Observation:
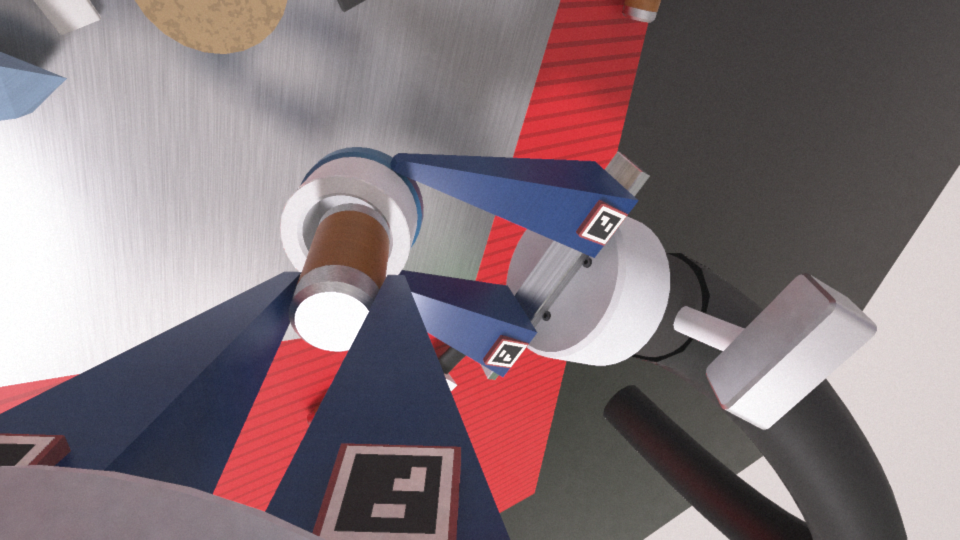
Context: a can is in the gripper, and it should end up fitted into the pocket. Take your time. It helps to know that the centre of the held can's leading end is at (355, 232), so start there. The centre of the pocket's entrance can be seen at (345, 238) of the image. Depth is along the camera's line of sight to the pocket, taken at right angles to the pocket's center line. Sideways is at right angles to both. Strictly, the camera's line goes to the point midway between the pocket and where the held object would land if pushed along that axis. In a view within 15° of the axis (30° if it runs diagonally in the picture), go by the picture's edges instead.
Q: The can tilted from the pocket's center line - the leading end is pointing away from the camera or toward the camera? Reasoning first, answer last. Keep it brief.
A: If it were straight, the can would be seen about 27° from end-on
It's seen about 31° from end-on
Its rear end leans 31 - 27 = 4° away from the camera, so its leading end points toward the camera
Answer: toward
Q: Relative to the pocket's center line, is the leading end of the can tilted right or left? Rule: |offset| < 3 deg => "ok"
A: left
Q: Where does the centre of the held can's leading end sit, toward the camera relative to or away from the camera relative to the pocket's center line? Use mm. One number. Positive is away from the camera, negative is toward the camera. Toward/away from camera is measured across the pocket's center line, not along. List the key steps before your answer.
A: Leading end at (355, 232), pocket at (345, 238)
Gap along the axis ≈ 3.6 mm
Pushed straight in, it lands at (357, 228)
Its miss has a component of 15.0 px toward the camera
Scale that way ≈ 2.62 px/mm
Offset = 15.0 / 2.62 = 5.7 mm
Answer: -5.7
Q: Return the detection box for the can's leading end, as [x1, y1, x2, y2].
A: [324, 206, 384, 256]
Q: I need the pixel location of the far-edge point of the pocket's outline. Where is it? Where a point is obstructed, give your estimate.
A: (326, 271)
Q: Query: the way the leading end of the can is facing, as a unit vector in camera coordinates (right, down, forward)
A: [-0.08, -0.55, 0.83]
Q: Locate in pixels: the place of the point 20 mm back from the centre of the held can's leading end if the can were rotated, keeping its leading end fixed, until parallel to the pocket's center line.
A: (340, 258)
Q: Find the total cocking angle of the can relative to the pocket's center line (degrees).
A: 8 deg
